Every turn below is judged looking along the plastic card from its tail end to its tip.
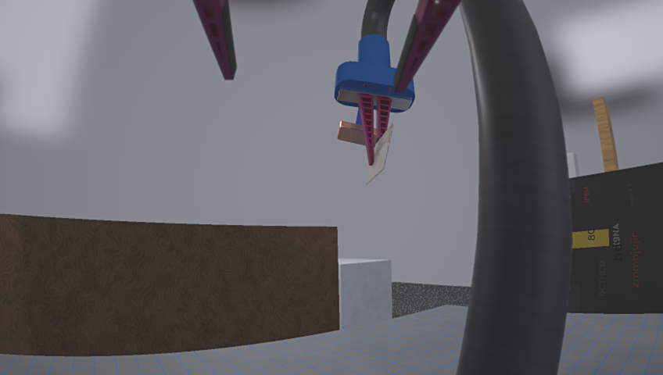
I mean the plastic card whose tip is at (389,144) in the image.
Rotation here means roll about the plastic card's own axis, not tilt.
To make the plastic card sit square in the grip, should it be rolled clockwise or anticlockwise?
Clockwise
